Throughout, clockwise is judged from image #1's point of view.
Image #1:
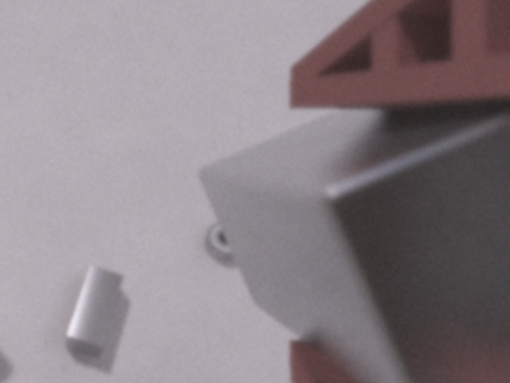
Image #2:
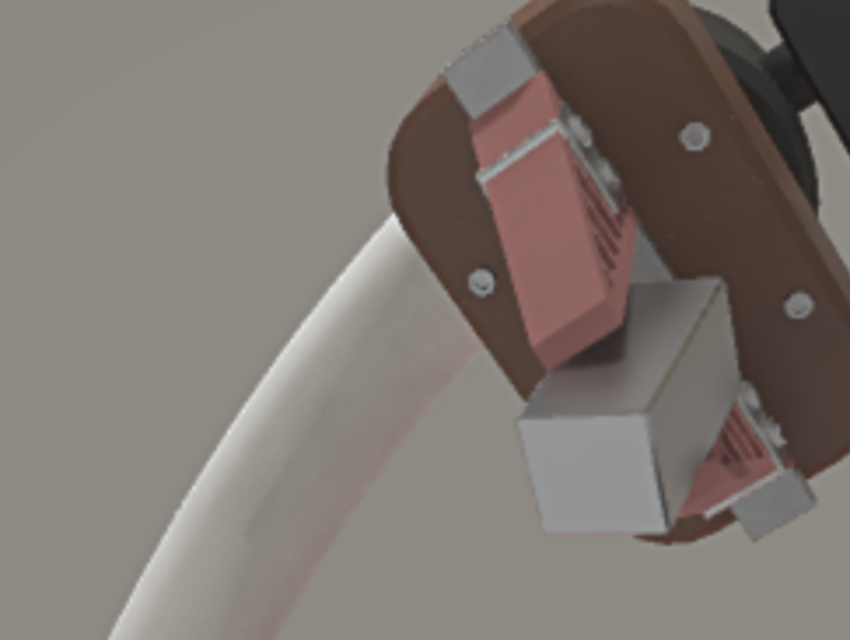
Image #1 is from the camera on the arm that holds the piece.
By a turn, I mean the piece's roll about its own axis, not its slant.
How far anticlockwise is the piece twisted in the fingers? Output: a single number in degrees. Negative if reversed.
23
